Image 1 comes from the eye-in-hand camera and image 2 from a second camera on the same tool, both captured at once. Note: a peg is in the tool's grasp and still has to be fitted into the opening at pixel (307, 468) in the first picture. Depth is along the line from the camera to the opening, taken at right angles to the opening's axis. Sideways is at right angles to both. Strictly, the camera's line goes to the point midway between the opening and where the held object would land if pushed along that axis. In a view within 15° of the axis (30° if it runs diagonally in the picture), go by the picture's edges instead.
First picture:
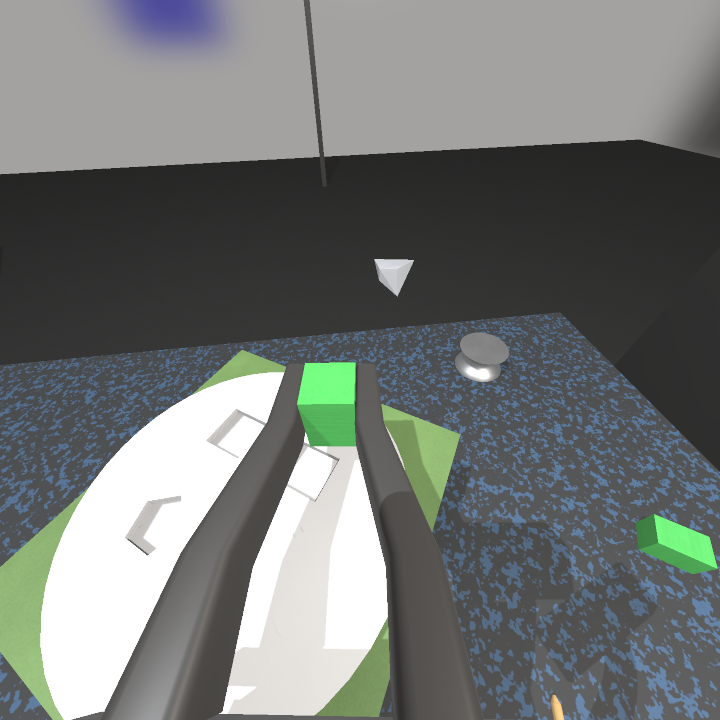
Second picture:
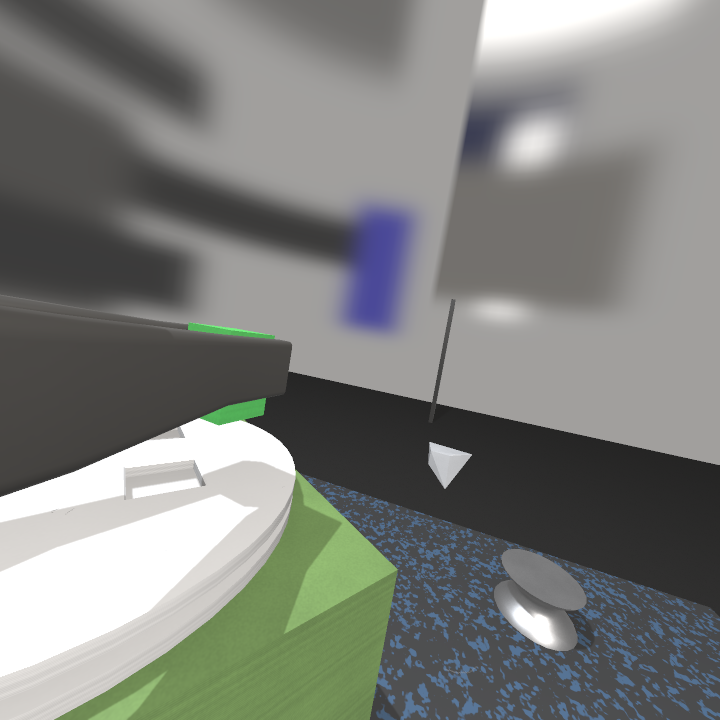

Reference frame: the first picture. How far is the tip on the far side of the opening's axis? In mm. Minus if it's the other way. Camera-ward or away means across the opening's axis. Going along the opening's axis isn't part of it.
+3
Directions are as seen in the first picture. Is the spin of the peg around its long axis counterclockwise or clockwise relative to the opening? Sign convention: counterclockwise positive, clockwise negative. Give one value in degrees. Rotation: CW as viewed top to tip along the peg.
+26.0
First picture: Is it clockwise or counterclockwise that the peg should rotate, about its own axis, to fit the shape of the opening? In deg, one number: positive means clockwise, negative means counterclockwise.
+26.0
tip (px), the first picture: [335, 425]
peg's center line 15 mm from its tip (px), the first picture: [331, 405]
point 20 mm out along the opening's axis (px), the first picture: [300, 448]
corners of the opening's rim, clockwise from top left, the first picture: [301, 440], [338, 458], [314, 500], [275, 478]
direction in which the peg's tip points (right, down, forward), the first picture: [0.03, 0.70, 0.71]
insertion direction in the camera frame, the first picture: [0.02, 0.70, 0.72]
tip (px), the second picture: [222, 412]
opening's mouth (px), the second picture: [165, 475]
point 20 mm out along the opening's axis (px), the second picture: [172, 421]
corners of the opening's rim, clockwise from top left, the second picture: [125, 466], [194, 458], [206, 484], [126, 498]
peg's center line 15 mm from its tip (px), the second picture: [228, 371]
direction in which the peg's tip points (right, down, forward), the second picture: [-0.16, 0.98, 0.07]
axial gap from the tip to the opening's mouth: 26 mm
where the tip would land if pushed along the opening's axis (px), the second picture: [213, 481]
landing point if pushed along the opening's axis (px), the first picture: [339, 453]
